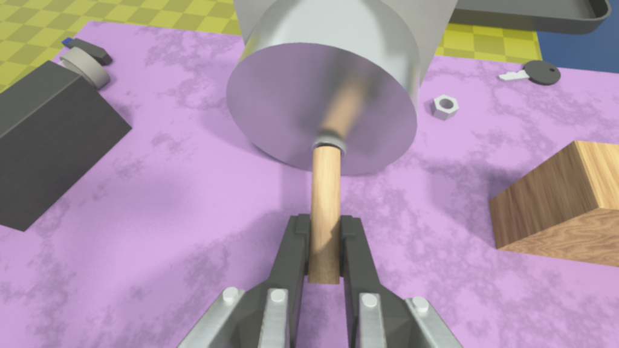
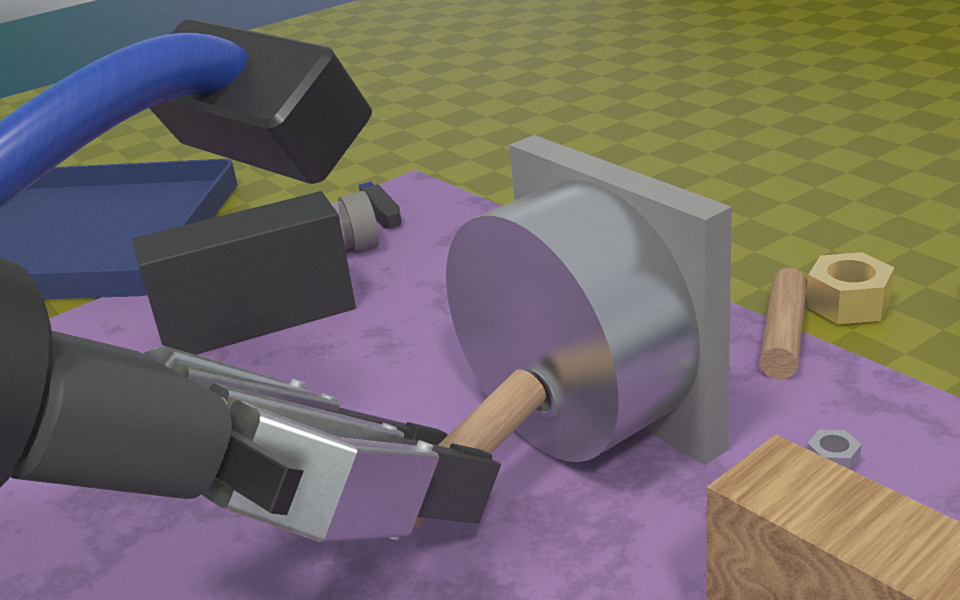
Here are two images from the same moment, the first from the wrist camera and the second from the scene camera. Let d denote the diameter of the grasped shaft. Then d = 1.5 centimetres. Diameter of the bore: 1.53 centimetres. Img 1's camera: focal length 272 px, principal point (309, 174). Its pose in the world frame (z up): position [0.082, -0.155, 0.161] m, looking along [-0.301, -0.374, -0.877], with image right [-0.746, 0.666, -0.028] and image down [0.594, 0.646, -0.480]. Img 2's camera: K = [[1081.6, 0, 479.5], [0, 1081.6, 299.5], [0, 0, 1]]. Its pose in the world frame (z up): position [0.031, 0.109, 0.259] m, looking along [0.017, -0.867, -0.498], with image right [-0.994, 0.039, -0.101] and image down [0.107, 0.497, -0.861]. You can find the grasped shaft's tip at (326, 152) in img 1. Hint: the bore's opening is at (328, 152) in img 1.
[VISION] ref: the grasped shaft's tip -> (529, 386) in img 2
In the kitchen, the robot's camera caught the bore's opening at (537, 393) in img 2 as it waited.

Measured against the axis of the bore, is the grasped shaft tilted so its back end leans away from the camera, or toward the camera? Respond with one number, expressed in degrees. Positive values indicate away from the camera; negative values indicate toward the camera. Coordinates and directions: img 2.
-1.3

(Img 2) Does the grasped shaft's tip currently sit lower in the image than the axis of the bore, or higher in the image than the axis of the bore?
Higher

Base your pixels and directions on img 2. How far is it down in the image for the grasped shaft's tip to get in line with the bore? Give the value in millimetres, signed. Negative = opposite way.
3.9

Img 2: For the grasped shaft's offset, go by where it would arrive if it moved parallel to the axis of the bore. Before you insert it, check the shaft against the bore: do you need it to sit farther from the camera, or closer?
Farther

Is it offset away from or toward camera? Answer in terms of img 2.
Toward

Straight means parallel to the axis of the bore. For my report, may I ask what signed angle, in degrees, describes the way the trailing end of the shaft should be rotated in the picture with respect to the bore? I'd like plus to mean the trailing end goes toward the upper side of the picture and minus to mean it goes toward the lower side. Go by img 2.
+13.9°
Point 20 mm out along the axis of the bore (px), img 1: (321, 183)
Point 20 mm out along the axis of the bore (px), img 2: (494, 417)
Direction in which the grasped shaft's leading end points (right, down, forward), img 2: [0.64, -0.57, 0.52]
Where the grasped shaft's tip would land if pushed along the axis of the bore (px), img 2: (535, 382)
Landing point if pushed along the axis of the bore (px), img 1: (327, 147)

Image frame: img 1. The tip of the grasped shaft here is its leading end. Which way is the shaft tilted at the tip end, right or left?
Left

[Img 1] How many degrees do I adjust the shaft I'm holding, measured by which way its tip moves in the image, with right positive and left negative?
10.9°
